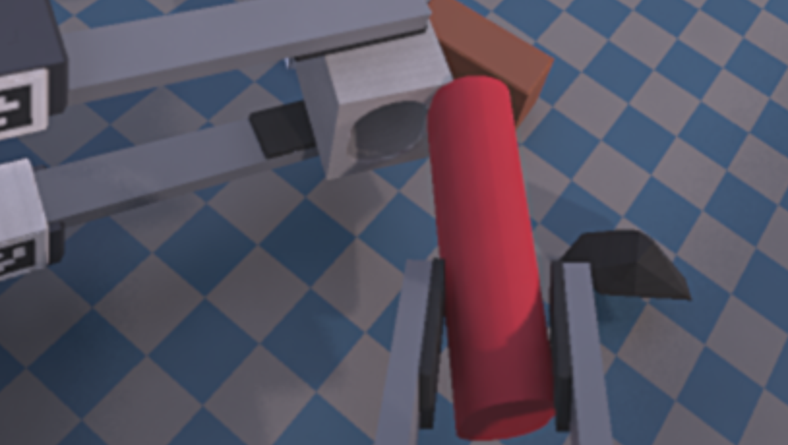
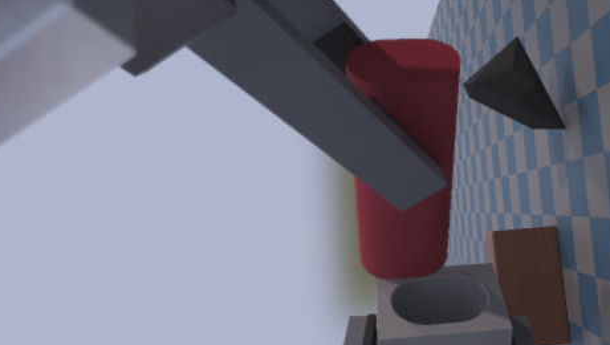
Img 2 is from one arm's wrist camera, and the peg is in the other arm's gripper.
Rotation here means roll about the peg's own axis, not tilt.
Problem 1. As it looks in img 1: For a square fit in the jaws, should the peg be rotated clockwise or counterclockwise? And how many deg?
counterclockwise, 12.8 degrees

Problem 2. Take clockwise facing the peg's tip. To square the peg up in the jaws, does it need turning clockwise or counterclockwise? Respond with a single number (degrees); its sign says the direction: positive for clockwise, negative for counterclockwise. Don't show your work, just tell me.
12.8

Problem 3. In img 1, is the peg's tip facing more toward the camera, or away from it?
away

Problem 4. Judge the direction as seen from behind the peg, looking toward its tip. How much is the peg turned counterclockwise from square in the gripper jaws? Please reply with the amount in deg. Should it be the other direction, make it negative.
-12.8
